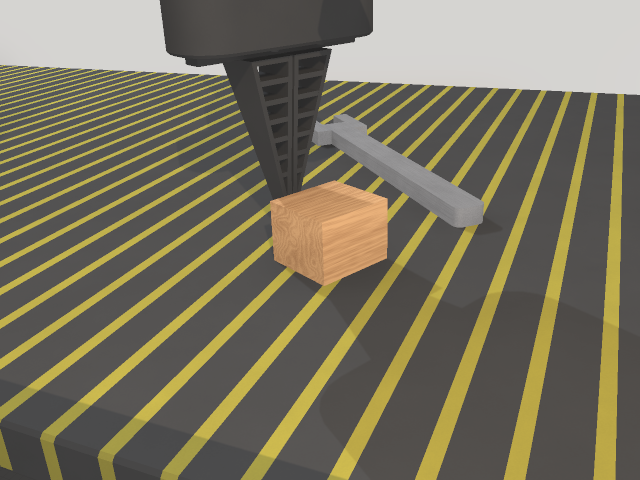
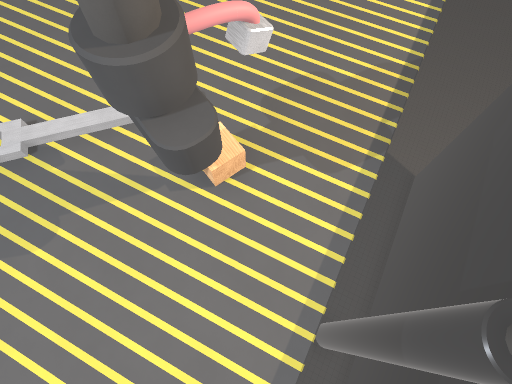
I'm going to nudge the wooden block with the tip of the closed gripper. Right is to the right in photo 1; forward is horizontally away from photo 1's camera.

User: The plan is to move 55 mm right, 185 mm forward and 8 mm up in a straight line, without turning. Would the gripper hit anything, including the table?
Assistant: No.
